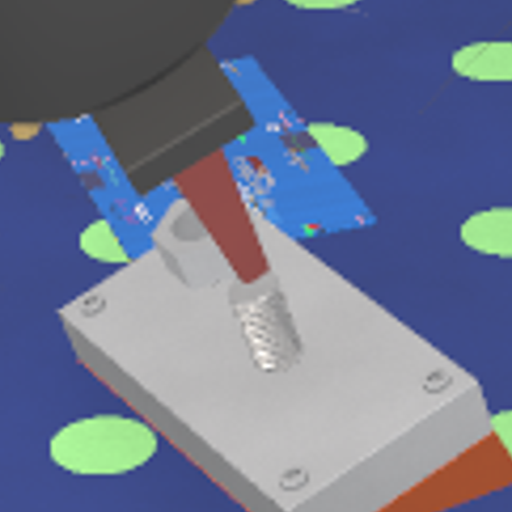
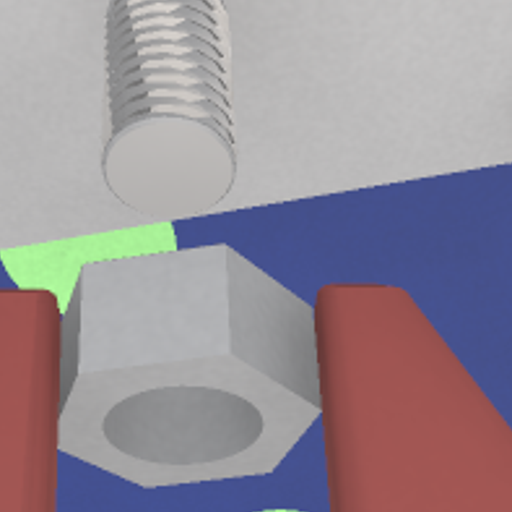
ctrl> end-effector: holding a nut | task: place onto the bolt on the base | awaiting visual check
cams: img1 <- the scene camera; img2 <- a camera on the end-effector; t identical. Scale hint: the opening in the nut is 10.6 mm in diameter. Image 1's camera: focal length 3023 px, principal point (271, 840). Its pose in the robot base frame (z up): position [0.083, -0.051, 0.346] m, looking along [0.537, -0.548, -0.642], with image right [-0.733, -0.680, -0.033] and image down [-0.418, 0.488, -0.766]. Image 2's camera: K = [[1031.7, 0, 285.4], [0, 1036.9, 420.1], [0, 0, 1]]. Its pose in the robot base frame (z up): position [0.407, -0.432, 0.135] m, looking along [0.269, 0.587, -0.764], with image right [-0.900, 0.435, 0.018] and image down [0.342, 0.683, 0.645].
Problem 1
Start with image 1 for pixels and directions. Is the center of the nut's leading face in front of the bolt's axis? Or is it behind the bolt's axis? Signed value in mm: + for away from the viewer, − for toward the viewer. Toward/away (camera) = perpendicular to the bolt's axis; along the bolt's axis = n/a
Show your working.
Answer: Image 1: leading end at (215, 256), bolt at (252, 285)
Image 2: leading end at (181, 321), bolt at (169, 172)
Let g be the gap along the axis, d the offset away from image 1's camera, and s the offset to the right in image 1
s ≈ -4.3 mm
In image 1 it looks 7.4 mm out along the axis: 0.8 g + 0.6 d = 7.4
In image 2 it looks 0.7 mm across the axis (right is positive): -1.0 d + 0.09 s = 0.7
Solving: g = 10.1 mm, d = -1.1 mm
=> -1.1
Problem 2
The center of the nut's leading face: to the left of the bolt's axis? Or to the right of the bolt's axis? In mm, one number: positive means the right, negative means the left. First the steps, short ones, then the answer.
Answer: Leading end at (215, 256), bolt at (252, 285)
Gap along the axis ≈ 10.1 mm
Pushed straight on, it lands at (231, 298)
Its miss has a component of 23.5 px to the left
Scale that way ≈ 5.43 px/mm
Offset = 23.5 / 5.43 = 4.3 mm
=> -4.3
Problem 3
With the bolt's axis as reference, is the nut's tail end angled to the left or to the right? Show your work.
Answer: Leading end at (215, 256)
10 mm back along its center line: (196, 215)
If it were straight, that would be at (198, 213)
The difference has a component of 3.1 px to the left
At about 5.57 px/mm, that's 3.1 / 5.57 = 0.6 mm
Its tail end leans asin(0.6 / 10) = 3° that way, so its leading end points to the right
=> Left
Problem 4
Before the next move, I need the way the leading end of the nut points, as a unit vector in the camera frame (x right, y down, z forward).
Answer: [0.34, 0.60, 0.73]
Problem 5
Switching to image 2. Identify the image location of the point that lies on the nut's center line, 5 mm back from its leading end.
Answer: (182, 382)
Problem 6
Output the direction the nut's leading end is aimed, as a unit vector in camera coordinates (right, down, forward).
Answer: [-0.06, -0.87, 0.49]
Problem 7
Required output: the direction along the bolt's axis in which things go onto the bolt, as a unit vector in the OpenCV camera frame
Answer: [-0.07, -0.84, 0.54]
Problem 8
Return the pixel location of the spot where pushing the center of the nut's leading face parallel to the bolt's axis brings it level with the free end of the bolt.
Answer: (179, 216)
